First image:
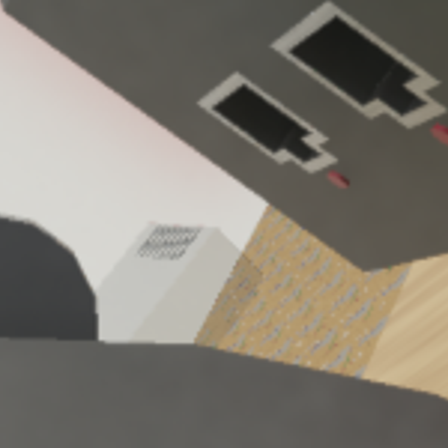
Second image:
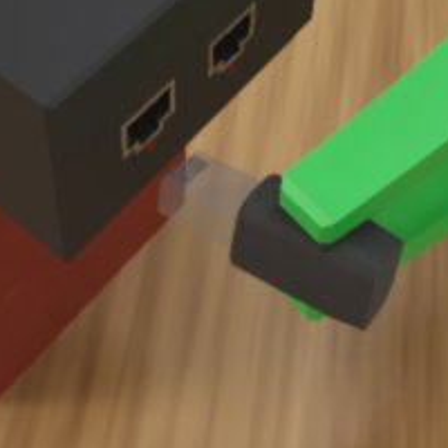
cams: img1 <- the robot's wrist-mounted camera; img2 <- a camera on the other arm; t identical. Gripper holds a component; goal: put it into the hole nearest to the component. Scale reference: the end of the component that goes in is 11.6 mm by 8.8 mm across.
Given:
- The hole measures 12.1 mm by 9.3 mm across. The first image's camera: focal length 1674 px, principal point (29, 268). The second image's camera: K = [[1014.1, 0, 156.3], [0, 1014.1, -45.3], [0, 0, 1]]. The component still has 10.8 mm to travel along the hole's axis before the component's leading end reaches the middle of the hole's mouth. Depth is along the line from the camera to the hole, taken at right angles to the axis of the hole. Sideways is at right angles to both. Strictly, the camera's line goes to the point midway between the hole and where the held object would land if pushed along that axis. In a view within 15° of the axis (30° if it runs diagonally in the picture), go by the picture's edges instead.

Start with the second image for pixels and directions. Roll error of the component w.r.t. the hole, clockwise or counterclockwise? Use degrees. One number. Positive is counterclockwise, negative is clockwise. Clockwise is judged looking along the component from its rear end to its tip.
-19.0

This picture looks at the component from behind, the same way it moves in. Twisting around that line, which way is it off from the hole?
Clockwise.

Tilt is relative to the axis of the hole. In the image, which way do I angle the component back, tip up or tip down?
Tip up

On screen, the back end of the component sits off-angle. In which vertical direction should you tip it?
Down

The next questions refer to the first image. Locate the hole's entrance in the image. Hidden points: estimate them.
(259, 119)

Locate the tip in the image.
(206, 247)

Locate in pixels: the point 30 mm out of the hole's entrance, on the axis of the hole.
(62, 406)

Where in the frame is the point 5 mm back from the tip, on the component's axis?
(173, 290)

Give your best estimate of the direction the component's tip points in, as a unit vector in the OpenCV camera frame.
[0.61, -0.75, 0.24]

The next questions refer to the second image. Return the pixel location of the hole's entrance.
(148, 118)

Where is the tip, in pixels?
(177, 179)

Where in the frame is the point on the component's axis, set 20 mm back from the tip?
(277, 230)

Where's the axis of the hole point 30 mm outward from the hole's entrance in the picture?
(285, 211)

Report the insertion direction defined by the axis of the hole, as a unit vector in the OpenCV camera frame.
[-0.76, -0.44, 0.47]

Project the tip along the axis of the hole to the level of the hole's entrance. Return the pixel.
(130, 146)

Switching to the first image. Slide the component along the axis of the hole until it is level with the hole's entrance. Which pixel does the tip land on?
(273, 149)

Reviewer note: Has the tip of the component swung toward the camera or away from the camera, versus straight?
The tip has swung 6.7° away from the camera.

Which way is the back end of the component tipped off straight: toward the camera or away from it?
The back end is tipped toward the camera.
